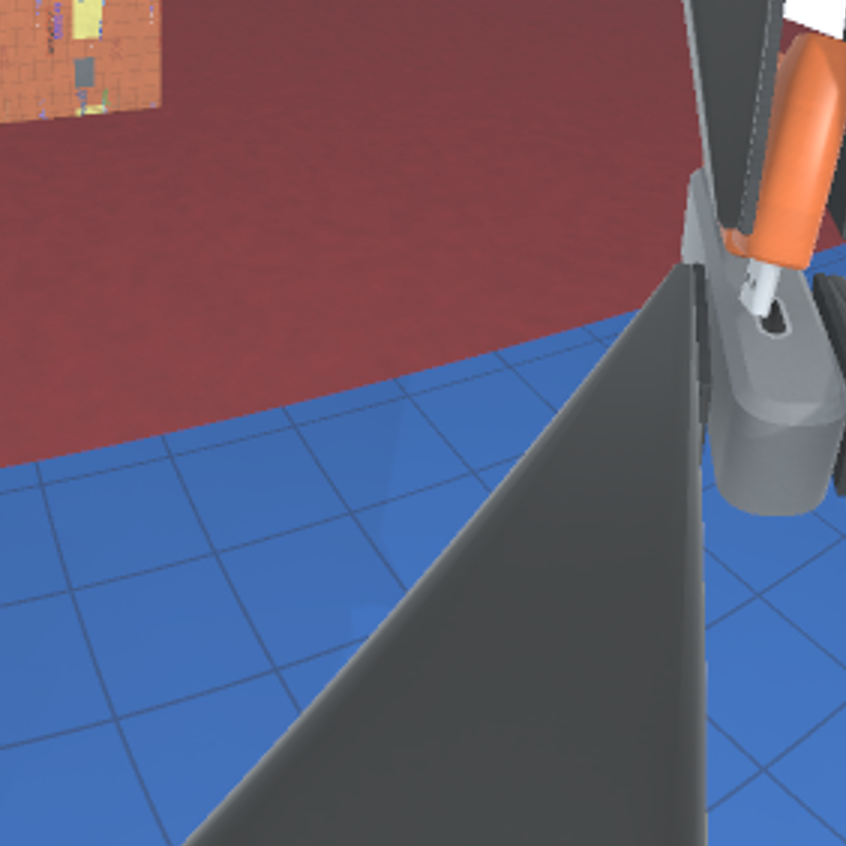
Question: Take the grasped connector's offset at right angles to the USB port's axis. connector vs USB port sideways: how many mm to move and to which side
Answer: 2.4 mm, right
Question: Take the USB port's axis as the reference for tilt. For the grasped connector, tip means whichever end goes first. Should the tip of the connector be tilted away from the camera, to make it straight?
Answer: Yes
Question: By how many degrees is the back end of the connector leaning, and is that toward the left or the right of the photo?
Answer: 6°, toward the right.
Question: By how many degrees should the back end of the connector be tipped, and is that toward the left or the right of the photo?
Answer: 6°, toward the left.
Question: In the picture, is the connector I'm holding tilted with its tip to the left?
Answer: Yes
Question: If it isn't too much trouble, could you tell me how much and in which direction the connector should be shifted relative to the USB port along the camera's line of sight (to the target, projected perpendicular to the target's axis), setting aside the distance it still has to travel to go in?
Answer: 2.0 mm away from the camera
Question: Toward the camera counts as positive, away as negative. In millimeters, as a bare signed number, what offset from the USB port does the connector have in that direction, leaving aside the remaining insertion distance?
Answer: 2.0
